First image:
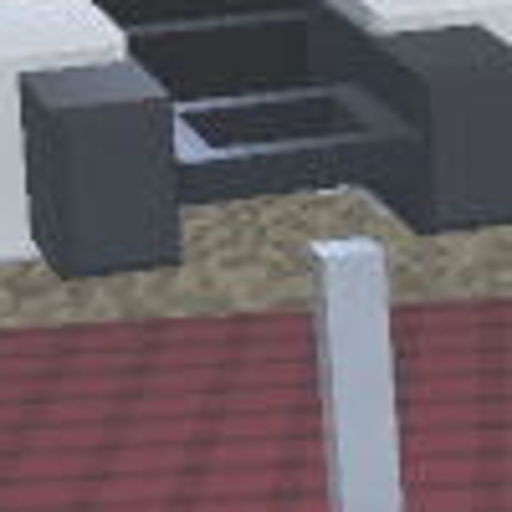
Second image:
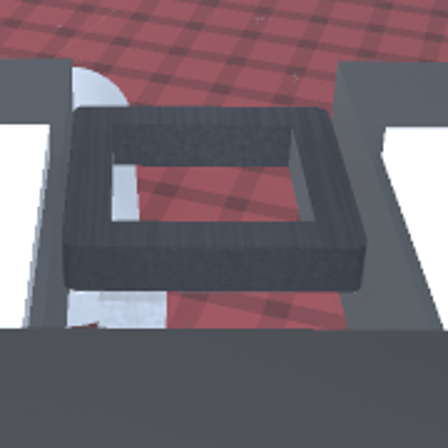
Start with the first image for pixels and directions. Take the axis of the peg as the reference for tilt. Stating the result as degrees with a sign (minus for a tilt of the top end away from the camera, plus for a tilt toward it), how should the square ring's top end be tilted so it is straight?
-3.0°

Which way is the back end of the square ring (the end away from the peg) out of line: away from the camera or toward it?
Toward it

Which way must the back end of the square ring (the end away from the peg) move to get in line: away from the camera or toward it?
Away from the camera

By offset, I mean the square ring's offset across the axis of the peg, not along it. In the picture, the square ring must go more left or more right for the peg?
More right
